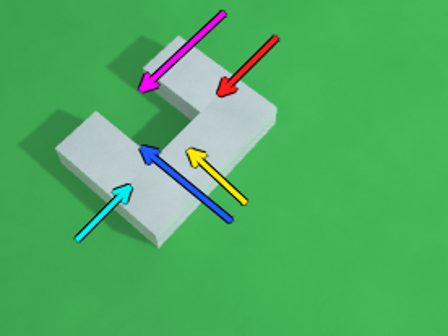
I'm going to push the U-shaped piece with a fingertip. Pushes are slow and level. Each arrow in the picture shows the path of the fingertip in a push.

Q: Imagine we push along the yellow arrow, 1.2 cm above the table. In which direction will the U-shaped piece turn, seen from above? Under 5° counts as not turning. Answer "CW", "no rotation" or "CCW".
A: no rotation
